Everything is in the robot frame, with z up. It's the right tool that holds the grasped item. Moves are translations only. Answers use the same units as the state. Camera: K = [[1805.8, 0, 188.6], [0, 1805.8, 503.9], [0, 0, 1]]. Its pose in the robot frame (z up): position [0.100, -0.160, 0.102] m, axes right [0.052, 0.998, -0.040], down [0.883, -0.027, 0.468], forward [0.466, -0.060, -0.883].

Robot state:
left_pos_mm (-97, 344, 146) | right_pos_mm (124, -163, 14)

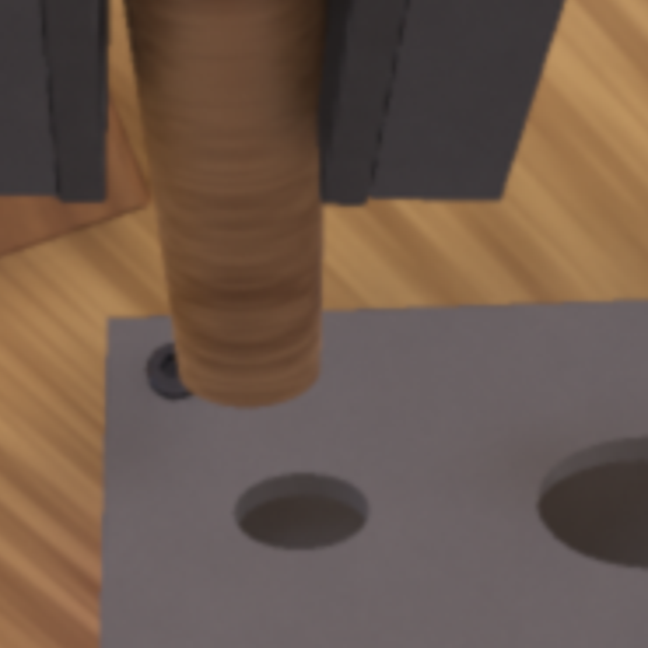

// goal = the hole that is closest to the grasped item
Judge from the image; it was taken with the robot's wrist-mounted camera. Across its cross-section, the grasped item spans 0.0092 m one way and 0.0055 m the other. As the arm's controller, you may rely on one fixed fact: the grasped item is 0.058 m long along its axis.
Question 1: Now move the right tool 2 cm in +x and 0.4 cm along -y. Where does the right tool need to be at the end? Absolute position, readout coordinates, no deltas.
(144, -167, 14)
